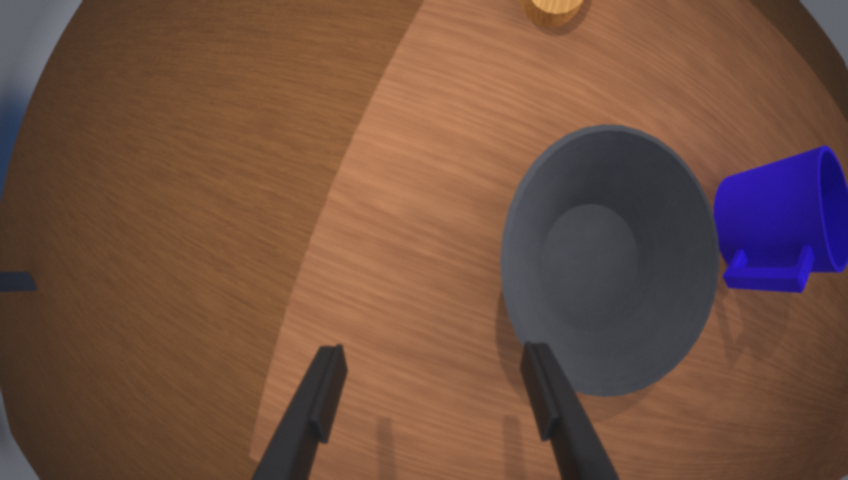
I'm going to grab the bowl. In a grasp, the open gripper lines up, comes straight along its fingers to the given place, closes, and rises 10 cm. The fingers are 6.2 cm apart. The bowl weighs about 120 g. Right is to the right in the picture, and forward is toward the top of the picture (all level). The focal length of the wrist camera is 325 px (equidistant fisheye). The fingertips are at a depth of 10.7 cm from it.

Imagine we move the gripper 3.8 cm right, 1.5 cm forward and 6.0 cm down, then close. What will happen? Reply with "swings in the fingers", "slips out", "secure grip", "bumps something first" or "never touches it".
swings in the fingers

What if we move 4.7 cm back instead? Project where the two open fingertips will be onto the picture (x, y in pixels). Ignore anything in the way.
(353, 463) and (512, 462)

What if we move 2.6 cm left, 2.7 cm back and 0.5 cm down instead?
(292, 409) and (447, 418)

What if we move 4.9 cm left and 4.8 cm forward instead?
(229, 223) and (382, 217)

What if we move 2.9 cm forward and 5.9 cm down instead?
(373, 269) and (492, 268)
